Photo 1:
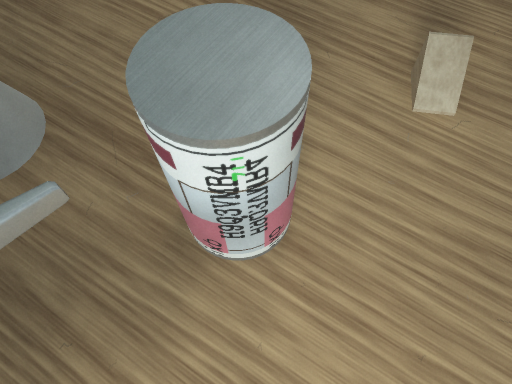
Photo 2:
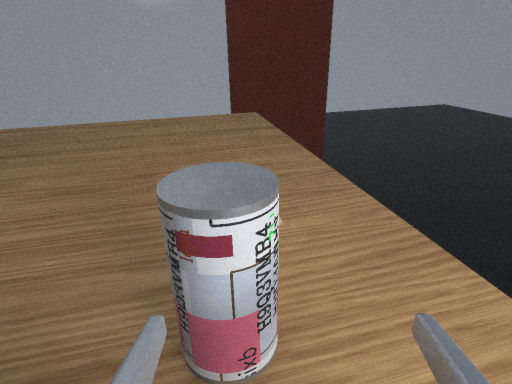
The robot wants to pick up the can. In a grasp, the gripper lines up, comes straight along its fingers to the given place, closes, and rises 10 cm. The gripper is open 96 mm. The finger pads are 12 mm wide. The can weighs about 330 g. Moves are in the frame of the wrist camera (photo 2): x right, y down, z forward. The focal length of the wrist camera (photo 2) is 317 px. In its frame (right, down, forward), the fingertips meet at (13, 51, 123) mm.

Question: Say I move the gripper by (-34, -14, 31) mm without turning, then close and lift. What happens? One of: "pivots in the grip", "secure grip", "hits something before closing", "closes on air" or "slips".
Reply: closes on air
